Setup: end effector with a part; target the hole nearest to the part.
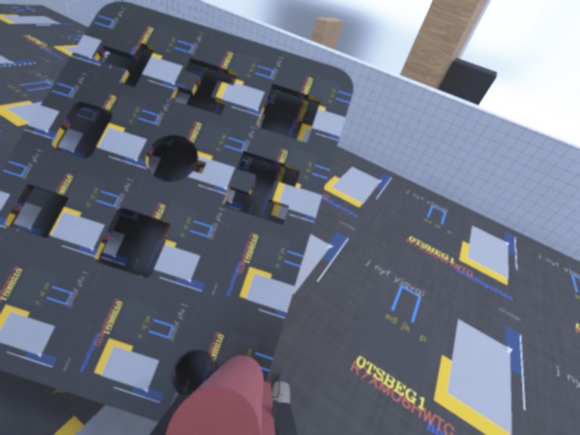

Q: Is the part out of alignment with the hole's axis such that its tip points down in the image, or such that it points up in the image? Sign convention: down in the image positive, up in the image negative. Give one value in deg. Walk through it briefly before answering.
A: Tip at (240, 379)
50 mm back along its center line: (229, 404)
If it were straight, that would be at (228, 415)
The difference has a component of 10.8 px up in the image
At about 3.4 px/mm, that's 10.8 / 3.4 = 3.2 mm
Its back end leans asin(3.2 / 50) = 4° that way, so its tip points down in the image
So: 4
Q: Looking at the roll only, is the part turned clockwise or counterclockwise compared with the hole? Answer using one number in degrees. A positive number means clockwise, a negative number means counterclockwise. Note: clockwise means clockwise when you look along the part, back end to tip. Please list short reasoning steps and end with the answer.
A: Across its tip, its midline runs from (216, 370) to (265, 388)
Matched to the hole, that would run from (215, 371) to (265, 388)
So it's rolled about 1° clockwise
So: 1
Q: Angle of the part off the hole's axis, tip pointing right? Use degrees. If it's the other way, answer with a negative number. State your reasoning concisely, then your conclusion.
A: Tip at (240, 379)
50 mm back along its center line: (229, 404)
If it were straight, that would be at (228, 415)
The difference has a component of 0.4 px right
At about 3.06 px/mm, that's 0.4 / 3.06 = 0.1 mm
Its back end leans asin(0.1 / 50) = 0° that way
So: 0
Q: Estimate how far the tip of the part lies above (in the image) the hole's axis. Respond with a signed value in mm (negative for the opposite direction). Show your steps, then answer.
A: Tip at (240, 379), hole at (194, 375)
Gap along the axis ≈ 8.8 mm
Pushed straight in, it lands at (241, 375)
Its miss has a component of 1.0 px down in the image
Scale that way ≈ 2.17 px/mm
Offset = 1.0 / 2.17 = 0.5 mm
So: -0.5
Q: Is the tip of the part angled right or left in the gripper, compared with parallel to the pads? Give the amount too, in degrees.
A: 0 degrees
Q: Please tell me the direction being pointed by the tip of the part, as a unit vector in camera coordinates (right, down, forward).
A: [-0.07, 0.32, 0.94]
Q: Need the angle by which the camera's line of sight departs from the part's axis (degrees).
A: 9 degrees
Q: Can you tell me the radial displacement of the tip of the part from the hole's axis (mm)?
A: 23.6 mm
